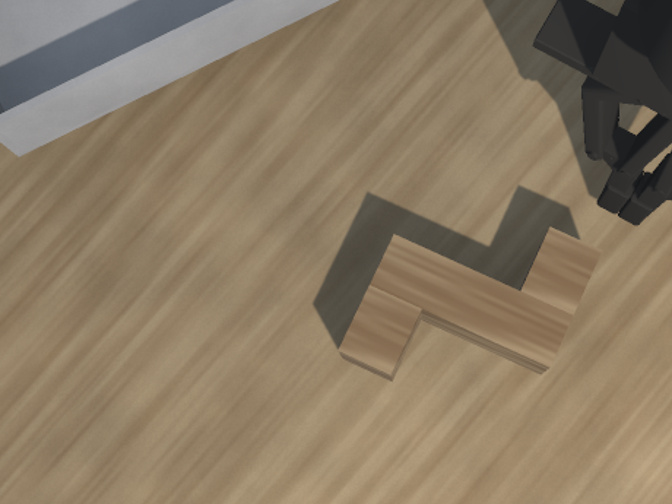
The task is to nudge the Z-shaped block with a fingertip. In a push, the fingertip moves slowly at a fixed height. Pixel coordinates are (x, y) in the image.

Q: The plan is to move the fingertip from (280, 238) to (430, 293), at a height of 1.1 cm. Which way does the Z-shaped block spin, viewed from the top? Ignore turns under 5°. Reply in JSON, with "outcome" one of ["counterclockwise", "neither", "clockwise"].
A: {"outcome": "neither"}
